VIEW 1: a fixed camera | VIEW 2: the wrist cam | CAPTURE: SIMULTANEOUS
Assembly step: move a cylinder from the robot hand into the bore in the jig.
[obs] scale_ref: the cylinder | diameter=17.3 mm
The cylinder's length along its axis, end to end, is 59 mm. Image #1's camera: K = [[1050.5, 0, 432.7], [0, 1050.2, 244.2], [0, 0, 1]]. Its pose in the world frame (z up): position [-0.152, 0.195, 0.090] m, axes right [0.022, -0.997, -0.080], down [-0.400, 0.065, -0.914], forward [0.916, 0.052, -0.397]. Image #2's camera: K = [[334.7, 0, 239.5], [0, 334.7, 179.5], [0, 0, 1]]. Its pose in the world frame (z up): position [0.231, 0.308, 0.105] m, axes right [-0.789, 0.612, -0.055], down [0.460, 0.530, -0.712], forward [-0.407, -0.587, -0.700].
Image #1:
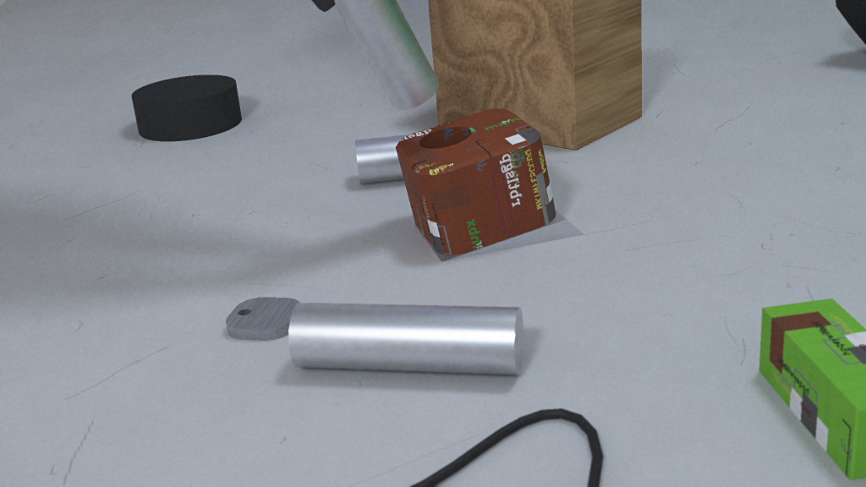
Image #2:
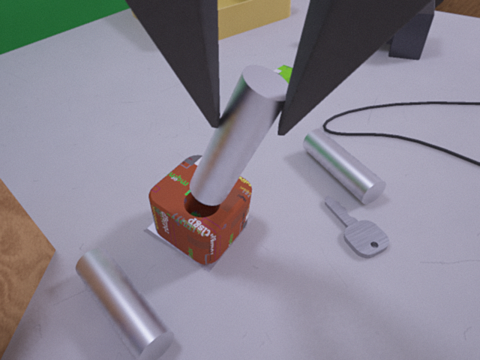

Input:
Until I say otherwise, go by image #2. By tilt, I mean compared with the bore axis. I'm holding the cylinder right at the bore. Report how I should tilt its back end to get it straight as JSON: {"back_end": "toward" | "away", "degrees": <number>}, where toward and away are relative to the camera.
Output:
{"back_end": "away", "degrees": 2}

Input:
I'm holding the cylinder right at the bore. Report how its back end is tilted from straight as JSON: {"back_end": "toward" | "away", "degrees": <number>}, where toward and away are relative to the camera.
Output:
{"back_end": "toward", "degrees": 2}

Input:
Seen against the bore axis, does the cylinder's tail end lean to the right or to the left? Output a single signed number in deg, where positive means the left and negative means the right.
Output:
-19

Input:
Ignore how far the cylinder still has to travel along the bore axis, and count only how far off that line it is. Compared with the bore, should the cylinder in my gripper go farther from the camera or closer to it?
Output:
It should go farther from the camera.

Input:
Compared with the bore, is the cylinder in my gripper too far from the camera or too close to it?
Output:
It's too close to the camera.

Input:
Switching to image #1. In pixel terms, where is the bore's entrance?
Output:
(445, 137)

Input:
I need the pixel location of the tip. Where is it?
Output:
(415, 92)

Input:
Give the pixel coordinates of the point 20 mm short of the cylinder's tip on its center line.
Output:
(388, 44)

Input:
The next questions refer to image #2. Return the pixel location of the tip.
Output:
(208, 188)

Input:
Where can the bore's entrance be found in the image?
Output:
(202, 202)

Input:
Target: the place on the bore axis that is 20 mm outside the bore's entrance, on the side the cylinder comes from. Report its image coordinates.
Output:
(201, 175)

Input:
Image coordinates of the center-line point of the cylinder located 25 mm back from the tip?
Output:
(229, 151)

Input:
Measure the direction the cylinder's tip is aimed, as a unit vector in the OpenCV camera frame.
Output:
[-0.38, 0.60, 0.70]

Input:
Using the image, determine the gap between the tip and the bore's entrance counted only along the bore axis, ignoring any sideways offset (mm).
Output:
17.3 mm

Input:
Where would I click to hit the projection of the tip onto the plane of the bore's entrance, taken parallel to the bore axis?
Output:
(208, 211)

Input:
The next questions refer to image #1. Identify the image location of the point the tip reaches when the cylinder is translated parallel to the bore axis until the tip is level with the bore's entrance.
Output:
(426, 141)

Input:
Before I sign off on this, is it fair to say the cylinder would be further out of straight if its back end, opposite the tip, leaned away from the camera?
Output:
No

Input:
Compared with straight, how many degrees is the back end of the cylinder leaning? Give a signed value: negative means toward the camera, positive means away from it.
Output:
-14°
